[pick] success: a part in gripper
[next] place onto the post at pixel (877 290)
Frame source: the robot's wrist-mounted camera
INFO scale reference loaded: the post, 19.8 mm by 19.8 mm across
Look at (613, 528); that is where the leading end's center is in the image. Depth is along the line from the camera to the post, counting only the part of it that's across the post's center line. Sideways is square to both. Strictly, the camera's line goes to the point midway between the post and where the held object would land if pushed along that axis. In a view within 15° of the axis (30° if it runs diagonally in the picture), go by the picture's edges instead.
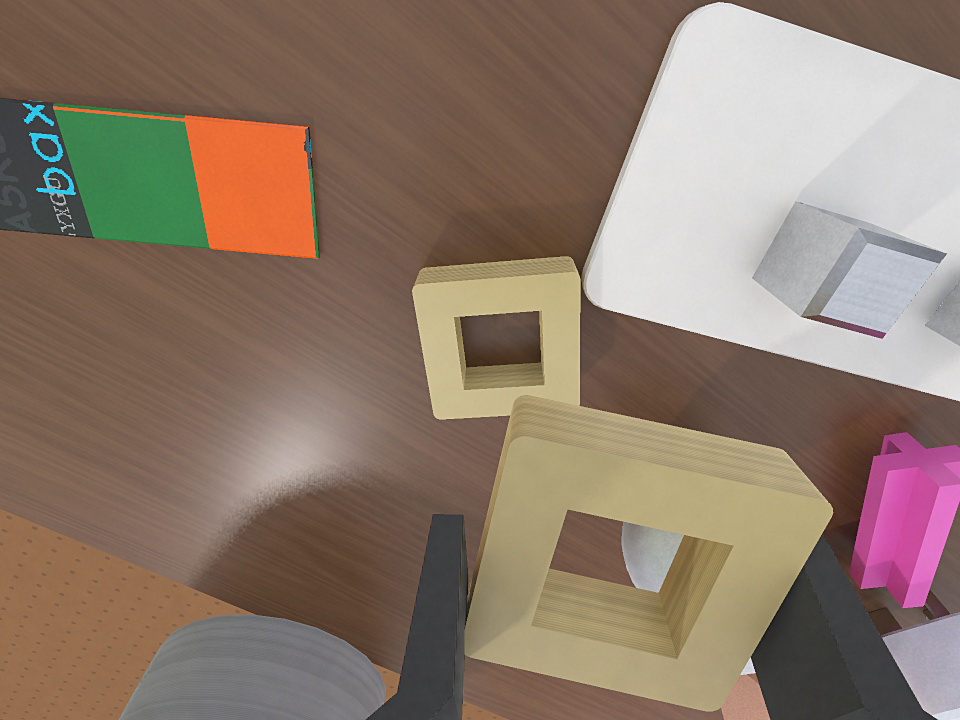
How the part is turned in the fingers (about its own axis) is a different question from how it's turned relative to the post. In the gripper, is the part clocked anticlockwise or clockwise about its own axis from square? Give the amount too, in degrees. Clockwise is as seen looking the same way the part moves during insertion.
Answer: Clockwise, 10 degrees
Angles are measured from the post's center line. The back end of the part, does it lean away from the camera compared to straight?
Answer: No
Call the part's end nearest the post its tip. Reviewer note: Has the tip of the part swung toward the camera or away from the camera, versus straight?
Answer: The tip has swung 9° away from the camera.
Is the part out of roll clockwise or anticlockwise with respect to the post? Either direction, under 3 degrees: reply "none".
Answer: Anticlockwise
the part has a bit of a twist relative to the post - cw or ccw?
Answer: ccw
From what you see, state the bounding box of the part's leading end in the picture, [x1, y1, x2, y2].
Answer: [468, 391, 791, 643]
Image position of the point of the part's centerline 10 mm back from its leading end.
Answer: (622, 574)
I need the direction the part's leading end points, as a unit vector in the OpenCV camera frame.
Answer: [0.11, -0.37, 0.92]
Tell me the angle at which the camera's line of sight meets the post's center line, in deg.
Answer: 42 degrees
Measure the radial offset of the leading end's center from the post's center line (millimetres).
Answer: 64 mm
